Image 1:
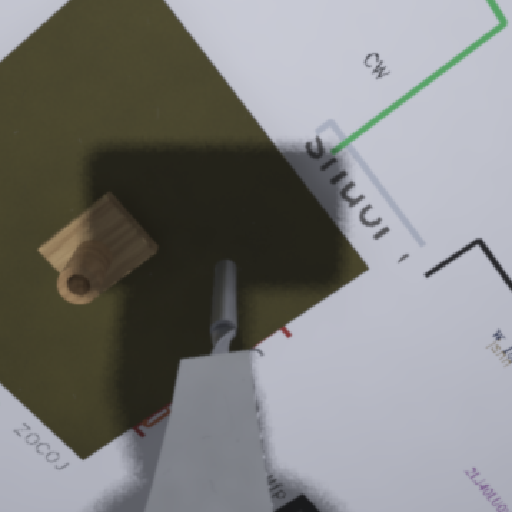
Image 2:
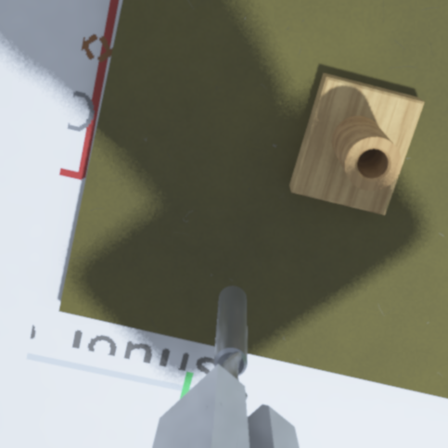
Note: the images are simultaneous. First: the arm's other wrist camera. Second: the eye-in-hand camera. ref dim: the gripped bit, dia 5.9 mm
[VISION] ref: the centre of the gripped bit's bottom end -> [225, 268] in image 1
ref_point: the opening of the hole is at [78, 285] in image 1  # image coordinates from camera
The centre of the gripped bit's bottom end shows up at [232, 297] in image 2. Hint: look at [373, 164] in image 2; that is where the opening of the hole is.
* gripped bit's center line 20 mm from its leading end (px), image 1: [224, 311]
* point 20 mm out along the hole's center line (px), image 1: [57, 325]
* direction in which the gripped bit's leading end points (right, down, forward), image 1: [0.03, -0.37, 0.93]
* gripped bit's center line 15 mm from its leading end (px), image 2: [231, 329]
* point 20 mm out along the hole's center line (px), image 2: [396, 198]
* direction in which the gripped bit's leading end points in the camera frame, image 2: [0.02, -0.24, 0.97]
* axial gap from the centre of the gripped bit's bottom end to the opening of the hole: 1.5 mm
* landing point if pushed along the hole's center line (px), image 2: [232, 294]
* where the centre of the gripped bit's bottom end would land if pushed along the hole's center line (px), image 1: [225, 265]

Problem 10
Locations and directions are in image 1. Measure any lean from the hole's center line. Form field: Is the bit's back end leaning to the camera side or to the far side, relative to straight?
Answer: The back end leans 4° to the far side.

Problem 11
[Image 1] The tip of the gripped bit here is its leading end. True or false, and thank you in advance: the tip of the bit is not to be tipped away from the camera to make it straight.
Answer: False

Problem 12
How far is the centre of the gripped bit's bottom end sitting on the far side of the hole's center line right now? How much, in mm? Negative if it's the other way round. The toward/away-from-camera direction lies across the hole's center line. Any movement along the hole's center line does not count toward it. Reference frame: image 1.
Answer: -16.8

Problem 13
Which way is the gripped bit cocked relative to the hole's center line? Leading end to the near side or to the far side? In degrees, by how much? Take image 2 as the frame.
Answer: 4° to the far side
